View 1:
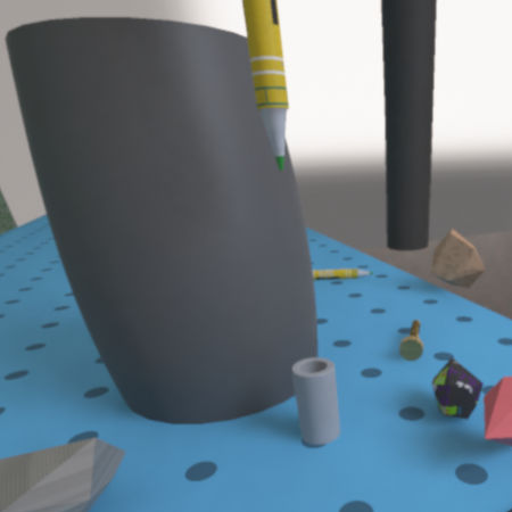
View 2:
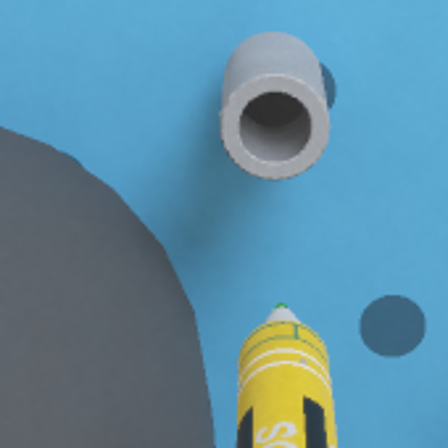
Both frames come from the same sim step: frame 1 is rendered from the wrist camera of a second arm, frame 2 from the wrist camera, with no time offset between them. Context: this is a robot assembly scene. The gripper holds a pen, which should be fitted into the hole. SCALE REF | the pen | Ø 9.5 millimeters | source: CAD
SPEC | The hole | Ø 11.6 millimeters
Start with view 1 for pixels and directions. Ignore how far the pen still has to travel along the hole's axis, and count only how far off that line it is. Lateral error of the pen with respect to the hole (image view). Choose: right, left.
Left
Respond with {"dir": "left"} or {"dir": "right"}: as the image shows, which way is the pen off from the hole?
{"dir": "left"}
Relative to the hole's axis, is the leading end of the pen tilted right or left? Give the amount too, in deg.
0.0°
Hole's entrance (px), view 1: x=313, y=366
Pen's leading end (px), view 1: x=281, y=170
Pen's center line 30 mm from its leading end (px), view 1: x=265, y=47
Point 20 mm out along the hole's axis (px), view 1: x=307, y=319
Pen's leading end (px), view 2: x=281, y=306
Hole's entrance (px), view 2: x=274, y=128
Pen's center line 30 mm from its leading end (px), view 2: x=285, y=420
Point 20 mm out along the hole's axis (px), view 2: x=276, y=163
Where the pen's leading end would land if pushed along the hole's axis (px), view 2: x=274, y=144
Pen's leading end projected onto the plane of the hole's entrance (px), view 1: x=306, y=366
